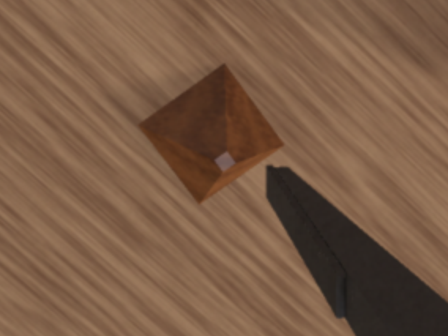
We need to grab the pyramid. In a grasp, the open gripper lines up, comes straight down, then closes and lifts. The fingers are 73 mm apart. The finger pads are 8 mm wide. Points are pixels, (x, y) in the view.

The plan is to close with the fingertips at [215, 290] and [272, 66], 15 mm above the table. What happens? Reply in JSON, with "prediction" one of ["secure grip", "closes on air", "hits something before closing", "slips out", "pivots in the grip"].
{"prediction": "slips out"}
